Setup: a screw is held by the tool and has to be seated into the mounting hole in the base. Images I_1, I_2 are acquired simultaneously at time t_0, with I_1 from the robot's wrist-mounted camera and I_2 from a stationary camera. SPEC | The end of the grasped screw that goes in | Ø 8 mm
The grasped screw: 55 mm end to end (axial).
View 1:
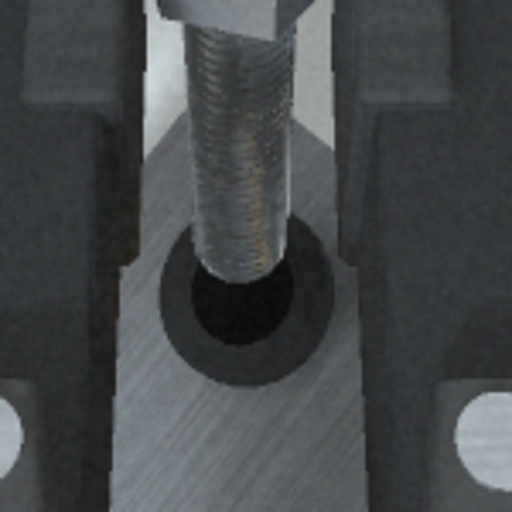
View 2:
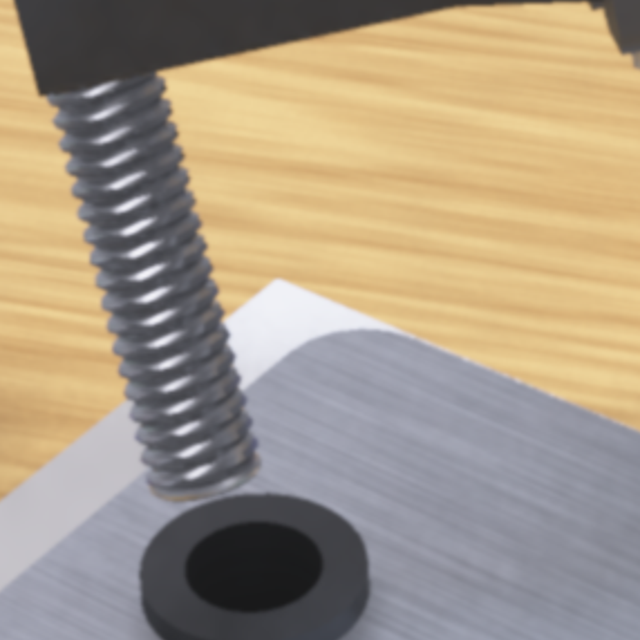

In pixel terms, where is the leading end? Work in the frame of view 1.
[239, 239]
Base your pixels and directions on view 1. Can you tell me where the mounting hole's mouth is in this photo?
[242, 289]
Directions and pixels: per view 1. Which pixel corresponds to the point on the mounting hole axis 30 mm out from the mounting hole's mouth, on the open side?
[112, 207]
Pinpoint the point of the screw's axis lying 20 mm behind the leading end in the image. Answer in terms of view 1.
[239, 134]
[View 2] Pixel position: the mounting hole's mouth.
[253, 566]
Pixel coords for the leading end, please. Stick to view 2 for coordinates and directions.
[206, 479]
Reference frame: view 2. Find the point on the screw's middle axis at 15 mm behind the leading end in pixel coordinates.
[153, 271]
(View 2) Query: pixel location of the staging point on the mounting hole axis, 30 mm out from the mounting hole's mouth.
[228, 202]
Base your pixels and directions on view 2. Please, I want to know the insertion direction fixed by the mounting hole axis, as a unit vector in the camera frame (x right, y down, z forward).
[0.02, 0.81, 0.59]
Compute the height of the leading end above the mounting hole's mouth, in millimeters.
6.3
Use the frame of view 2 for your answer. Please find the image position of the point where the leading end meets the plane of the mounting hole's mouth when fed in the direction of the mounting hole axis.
[212, 551]
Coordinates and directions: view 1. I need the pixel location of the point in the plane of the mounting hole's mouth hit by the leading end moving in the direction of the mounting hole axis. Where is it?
[262, 255]
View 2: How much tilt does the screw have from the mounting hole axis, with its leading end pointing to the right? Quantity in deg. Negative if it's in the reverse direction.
9
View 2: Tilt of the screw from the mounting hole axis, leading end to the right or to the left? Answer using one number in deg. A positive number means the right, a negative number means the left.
9
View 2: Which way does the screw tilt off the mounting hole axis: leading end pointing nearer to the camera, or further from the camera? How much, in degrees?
18° nearer
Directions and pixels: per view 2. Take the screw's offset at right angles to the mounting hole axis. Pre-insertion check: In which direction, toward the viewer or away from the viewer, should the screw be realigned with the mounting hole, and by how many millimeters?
Toward the viewer, 1.9 mm
